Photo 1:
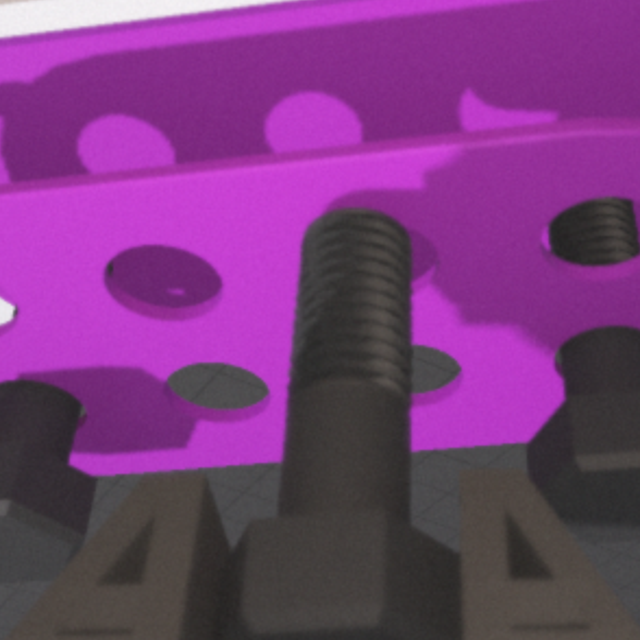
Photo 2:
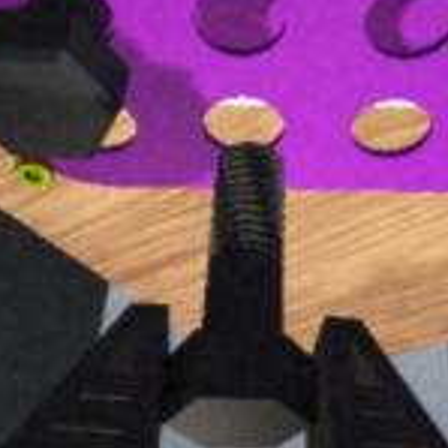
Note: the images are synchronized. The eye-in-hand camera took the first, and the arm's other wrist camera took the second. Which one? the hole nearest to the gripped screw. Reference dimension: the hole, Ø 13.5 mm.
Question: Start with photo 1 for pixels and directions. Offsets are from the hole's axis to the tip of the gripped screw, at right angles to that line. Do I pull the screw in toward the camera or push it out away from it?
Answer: Push it out away from the camera, 6 mm.
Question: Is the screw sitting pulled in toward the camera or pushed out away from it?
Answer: Pulled in toward the camera, 6 mm.
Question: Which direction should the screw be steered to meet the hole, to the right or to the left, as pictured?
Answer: It should be steered to the right.
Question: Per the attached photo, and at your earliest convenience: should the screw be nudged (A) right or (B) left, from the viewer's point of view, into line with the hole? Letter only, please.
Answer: A
